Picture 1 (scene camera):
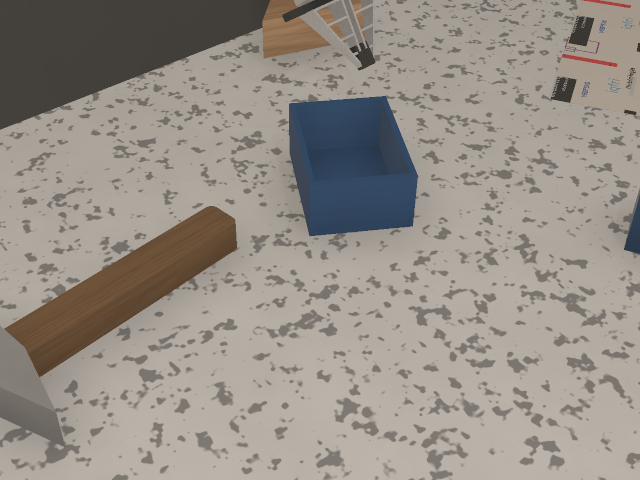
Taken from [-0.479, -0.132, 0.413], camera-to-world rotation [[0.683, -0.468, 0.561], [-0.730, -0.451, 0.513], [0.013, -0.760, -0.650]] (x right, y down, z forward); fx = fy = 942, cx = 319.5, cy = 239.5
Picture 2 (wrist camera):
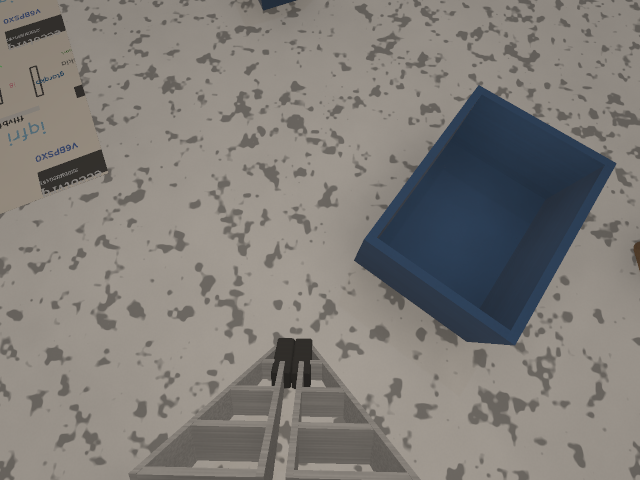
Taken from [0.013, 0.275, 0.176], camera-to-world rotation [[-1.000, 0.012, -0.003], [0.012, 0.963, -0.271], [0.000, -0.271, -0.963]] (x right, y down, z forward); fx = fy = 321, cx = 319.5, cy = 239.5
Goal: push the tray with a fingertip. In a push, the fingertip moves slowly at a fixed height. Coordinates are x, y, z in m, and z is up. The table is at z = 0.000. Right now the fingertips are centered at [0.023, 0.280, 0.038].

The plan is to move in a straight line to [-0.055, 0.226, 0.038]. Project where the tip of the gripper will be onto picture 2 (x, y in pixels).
[468, 217]

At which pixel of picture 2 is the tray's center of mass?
[468, 219]

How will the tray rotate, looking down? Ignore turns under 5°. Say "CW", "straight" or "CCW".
straight

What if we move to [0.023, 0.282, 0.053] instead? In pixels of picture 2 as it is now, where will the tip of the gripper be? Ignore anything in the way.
[292, 352]

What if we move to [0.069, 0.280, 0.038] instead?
[182, 347]

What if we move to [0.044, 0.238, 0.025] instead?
[253, 252]

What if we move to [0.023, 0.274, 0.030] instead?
[296, 328]

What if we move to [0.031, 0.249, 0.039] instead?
[275, 270]

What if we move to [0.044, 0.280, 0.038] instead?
[243, 346]

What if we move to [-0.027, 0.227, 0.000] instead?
[388, 241]

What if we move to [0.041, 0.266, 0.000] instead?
[266, 314]
